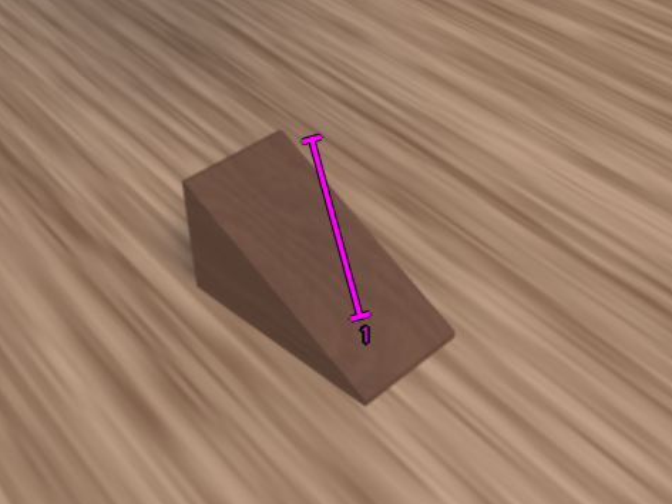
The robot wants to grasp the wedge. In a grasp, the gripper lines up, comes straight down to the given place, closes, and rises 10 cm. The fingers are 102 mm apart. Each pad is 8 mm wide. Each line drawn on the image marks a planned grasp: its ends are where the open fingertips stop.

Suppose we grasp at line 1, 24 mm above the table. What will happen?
It slips out of the fingers as they lift.
